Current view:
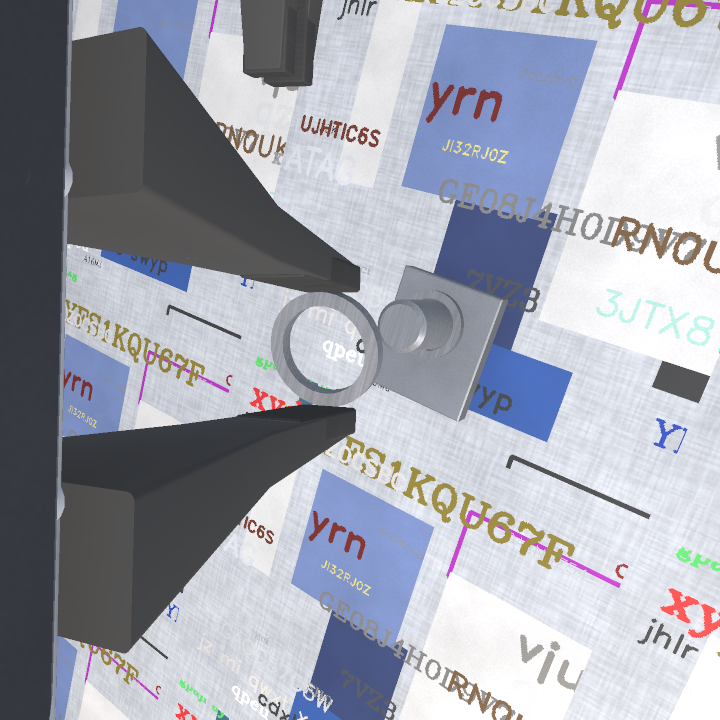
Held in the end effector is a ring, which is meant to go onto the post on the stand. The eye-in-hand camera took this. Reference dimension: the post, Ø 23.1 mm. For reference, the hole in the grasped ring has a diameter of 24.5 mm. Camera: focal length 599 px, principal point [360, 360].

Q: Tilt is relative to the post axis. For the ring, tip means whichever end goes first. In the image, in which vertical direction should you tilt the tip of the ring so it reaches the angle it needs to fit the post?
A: Down

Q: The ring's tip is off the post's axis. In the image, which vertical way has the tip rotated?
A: Up

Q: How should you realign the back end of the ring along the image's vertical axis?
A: Tilt it up

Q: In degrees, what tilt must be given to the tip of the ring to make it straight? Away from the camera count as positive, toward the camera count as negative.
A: -6°

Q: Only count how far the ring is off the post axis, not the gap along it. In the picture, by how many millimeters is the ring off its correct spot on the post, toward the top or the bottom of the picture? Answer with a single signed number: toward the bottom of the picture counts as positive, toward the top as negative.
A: +5 mm

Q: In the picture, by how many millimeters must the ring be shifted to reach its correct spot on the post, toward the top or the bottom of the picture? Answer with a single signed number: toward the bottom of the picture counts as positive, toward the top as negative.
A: -5 mm

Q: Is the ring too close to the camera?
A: Yes.

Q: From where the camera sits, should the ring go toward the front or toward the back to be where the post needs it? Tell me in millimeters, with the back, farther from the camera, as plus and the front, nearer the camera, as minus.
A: +20 mm
